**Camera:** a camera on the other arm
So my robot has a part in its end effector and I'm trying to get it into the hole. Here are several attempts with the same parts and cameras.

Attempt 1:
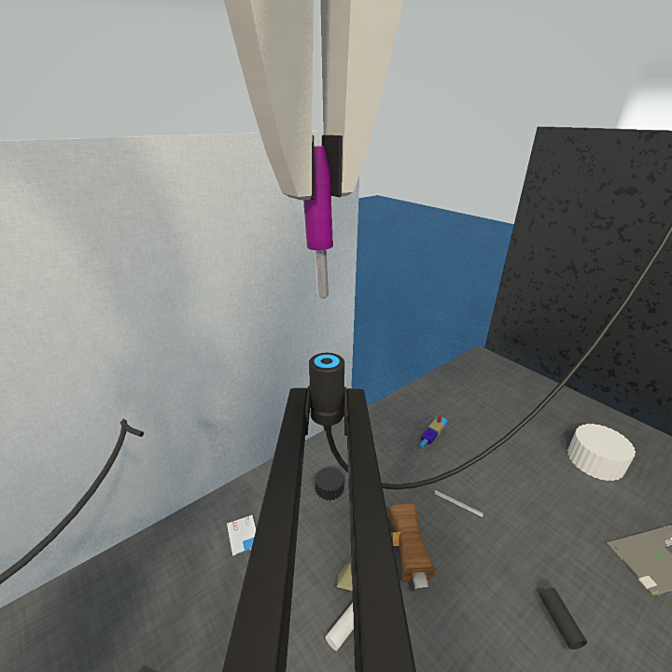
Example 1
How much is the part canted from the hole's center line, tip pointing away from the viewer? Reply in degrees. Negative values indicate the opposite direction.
2

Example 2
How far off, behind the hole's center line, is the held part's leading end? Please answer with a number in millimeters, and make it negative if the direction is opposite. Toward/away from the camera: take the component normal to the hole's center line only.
2.7
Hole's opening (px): (326, 361)
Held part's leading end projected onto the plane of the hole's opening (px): (323, 357)

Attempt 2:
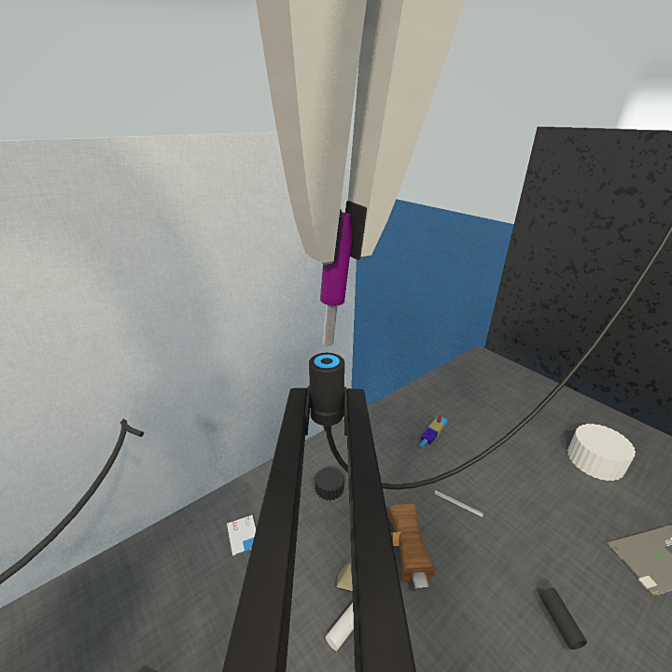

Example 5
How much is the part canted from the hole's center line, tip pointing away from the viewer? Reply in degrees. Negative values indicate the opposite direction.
3

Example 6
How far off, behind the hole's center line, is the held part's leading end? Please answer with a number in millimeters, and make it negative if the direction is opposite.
1.5
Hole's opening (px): (326, 361)
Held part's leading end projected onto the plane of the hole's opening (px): (327, 359)

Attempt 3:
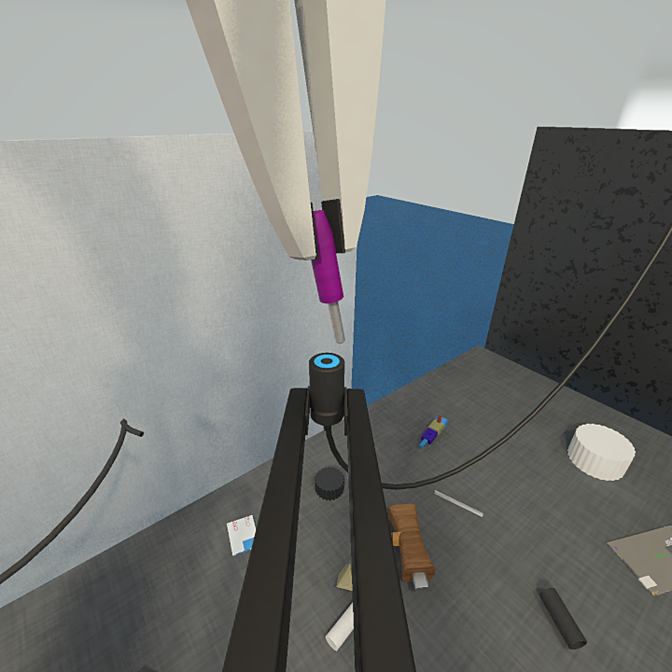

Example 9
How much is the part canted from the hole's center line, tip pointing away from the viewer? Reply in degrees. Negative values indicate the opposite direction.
2

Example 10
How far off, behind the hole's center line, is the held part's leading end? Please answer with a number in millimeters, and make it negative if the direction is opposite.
2.1
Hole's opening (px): (326, 361)
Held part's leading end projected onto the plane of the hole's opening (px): (339, 358)

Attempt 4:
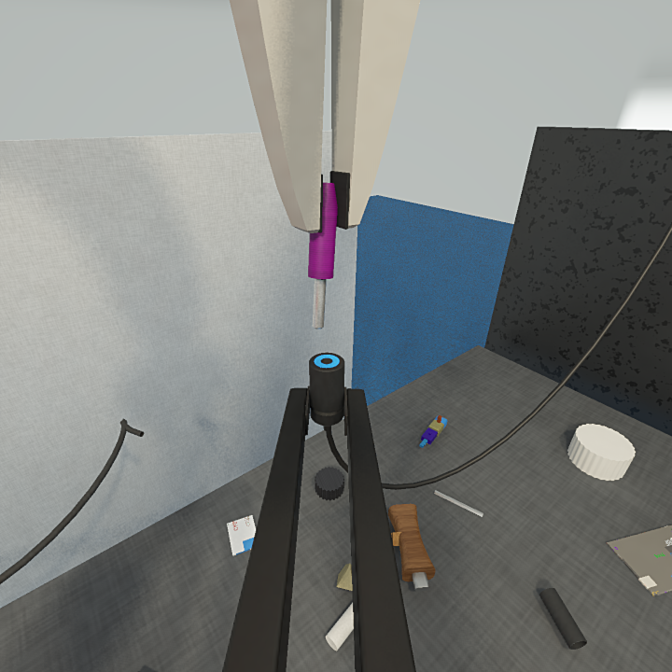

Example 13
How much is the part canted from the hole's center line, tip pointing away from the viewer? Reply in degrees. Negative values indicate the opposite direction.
-10

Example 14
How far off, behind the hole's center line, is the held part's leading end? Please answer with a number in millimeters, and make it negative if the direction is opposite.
-2.5
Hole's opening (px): (326, 361)
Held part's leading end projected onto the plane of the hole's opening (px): (318, 364)
